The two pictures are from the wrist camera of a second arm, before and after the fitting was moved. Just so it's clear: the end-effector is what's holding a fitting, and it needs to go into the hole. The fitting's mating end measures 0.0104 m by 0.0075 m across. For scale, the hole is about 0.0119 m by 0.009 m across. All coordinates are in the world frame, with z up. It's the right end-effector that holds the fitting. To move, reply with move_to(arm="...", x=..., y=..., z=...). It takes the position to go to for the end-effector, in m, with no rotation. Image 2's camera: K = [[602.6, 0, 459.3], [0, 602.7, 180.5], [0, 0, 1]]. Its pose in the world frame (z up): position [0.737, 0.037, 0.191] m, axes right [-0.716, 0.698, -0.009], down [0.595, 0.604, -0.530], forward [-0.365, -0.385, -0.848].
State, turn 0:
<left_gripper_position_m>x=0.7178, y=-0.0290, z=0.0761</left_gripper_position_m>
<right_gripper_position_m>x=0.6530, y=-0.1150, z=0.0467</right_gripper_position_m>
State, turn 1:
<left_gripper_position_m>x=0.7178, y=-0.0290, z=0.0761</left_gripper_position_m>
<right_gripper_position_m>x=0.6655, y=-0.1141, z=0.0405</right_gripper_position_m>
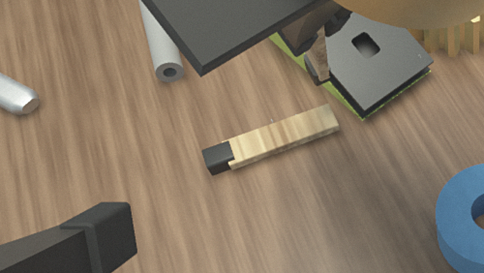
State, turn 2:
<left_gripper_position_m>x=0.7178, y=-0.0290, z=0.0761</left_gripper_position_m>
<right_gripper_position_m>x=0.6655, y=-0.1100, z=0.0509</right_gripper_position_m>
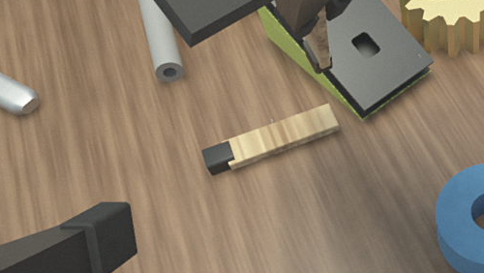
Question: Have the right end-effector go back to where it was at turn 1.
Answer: move_to(arm="right", x=0.6655, y=-0.1141, z=0.0405)
